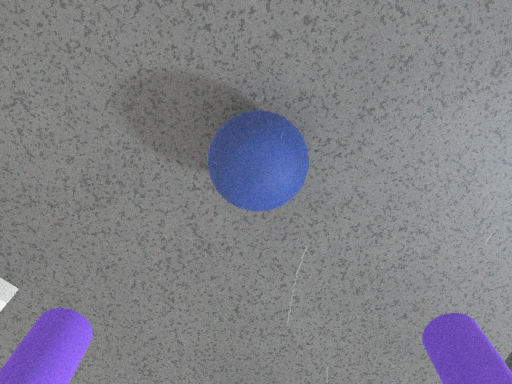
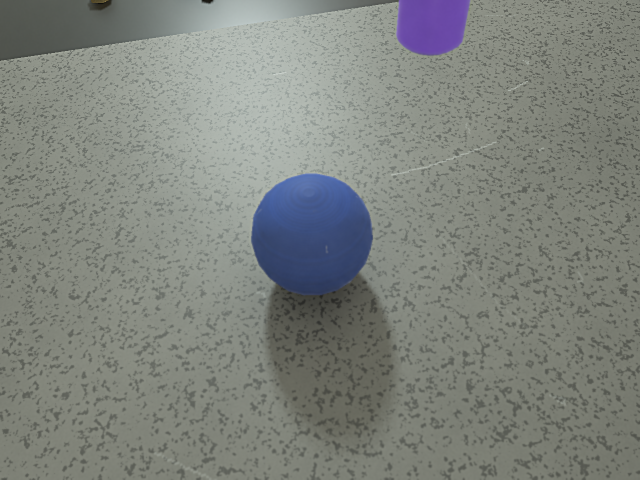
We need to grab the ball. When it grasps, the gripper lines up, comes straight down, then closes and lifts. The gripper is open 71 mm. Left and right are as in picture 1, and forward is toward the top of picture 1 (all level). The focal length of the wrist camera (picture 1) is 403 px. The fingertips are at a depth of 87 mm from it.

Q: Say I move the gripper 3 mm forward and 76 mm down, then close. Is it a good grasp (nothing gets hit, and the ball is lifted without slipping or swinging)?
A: No.
